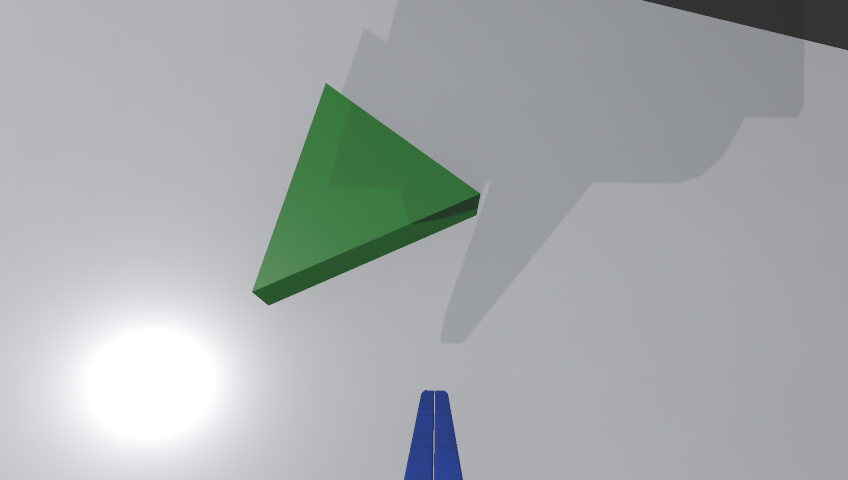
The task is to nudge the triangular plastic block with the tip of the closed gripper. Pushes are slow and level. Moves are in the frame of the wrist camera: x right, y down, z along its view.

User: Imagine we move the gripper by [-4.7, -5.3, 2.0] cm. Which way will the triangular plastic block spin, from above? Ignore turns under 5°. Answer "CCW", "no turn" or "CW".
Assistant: CW
